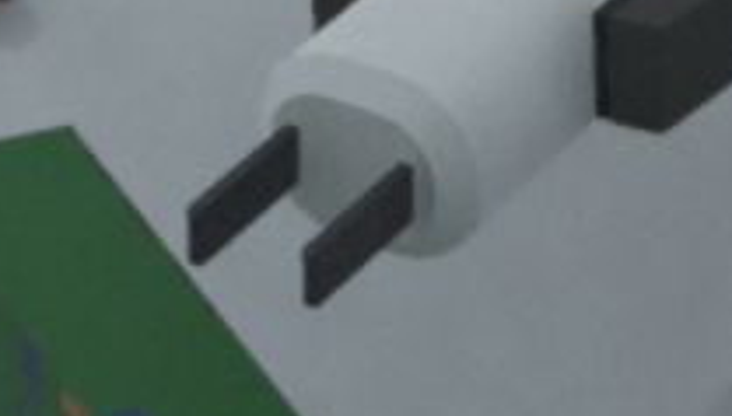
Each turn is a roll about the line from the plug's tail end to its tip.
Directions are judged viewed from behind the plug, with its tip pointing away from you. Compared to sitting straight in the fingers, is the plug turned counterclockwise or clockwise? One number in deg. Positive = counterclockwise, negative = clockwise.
5
